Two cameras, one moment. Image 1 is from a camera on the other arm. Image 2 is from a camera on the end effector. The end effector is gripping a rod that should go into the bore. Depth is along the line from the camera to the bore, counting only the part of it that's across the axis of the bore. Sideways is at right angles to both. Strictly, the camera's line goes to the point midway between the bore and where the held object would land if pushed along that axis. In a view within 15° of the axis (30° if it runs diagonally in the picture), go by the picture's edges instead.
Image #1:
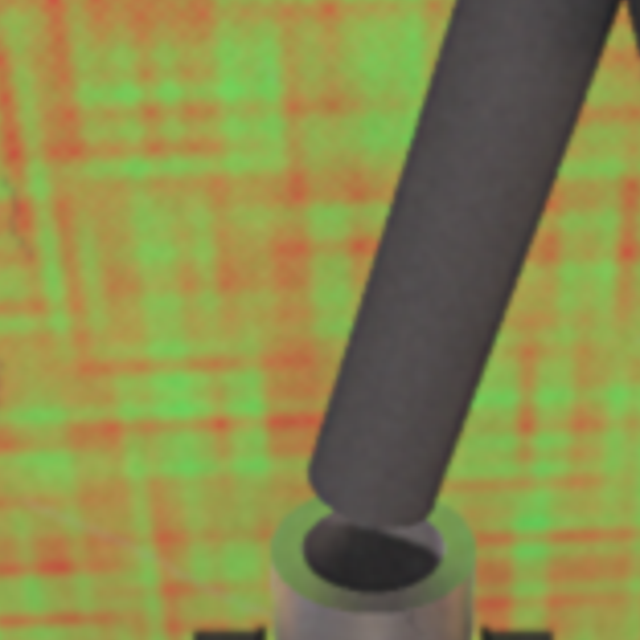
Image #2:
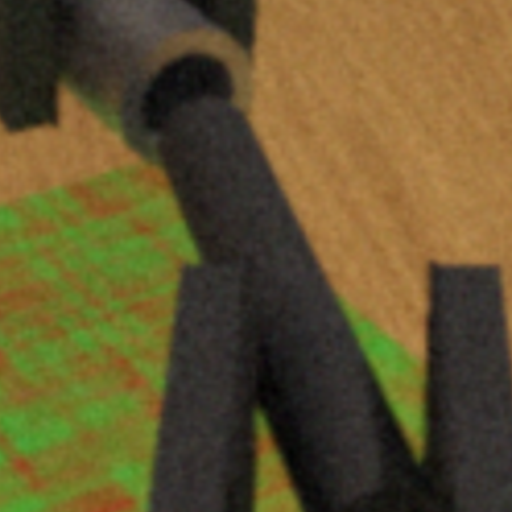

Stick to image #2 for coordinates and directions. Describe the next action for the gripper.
Swing the rod's back end 12 deg up in the image and 10 deg away from the camera, pivoting on its tip. Shift the rod 2.3 mm up in the image and 2.9 mm towards the camera. Then push it straight in.
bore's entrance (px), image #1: (373, 547)
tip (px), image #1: (371, 486)
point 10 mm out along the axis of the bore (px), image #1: (373, 446)
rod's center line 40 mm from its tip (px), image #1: (527, 33)
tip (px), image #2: (204, 141)
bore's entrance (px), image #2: (188, 100)
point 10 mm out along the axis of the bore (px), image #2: (230, 135)
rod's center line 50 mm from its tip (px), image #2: (318, 394)
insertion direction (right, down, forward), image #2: [-0.53, -0.42, 0.74]
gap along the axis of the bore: 3.4 mm
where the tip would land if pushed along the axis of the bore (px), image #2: (190, 129)
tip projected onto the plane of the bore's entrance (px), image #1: (371, 519)
